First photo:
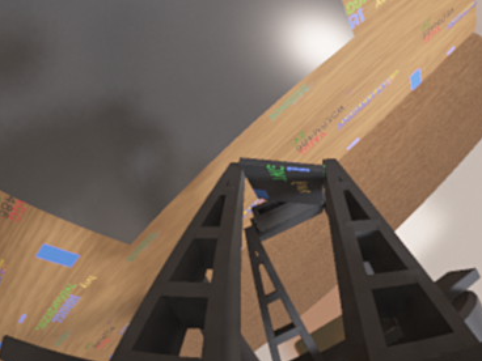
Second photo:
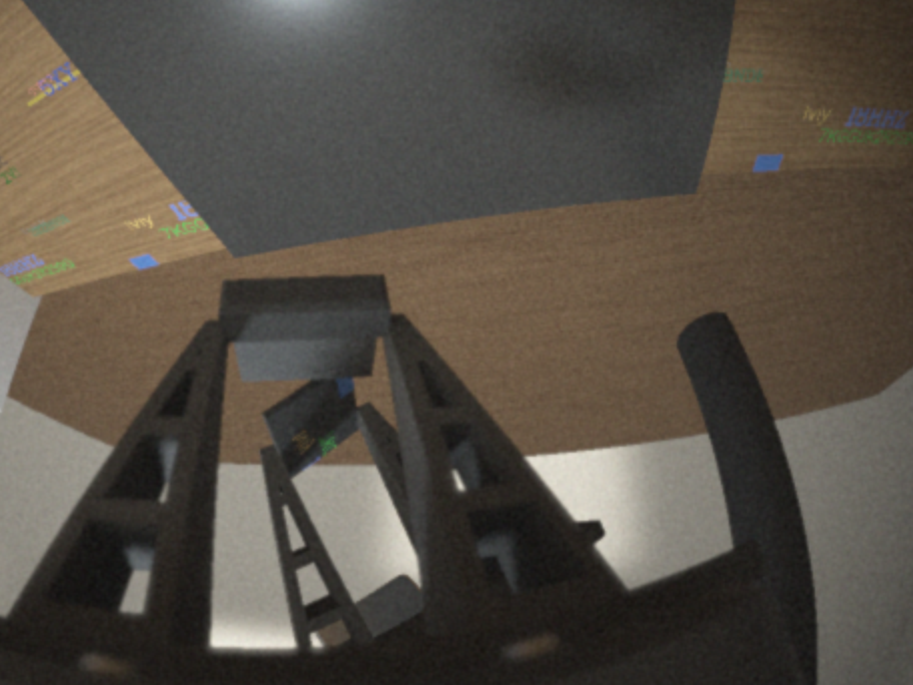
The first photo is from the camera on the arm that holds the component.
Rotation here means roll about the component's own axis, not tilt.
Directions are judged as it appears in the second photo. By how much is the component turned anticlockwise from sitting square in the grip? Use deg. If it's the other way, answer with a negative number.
10.4
